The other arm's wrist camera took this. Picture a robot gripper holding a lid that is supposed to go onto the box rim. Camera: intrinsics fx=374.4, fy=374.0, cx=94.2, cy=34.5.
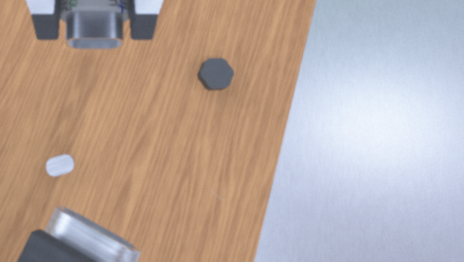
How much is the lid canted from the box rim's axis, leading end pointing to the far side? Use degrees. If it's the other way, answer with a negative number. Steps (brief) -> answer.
If it were straight, the lid would be seen about 95° from end-on
It's seen about 96° from end-on
Its rear end leans 96 - 95 = 1° to the far side, so its leading end points to the near side
So: -1
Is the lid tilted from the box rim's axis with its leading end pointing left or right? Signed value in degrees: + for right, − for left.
26
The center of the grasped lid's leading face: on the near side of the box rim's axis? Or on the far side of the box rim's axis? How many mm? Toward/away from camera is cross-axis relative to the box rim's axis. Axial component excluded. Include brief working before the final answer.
Leading end at [97, 227], box rim at [94, 43]
Gap along the axis ≈ 58.0 mm
Pushed straight on, it lands at [97, 33]
Its miss has a component of 10.1 px to the near side
Scale that way ≈ 1.06 px/mm
Offset = 10.1 / 1.06 = 9.5 mm
So: 9.5 mm to the near side
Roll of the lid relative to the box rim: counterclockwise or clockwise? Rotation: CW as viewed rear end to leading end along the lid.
Counterclockwise
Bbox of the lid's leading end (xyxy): [57, 204, 140, 252]
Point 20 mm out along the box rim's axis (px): [94, 98]
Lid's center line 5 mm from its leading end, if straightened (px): [97, 247]
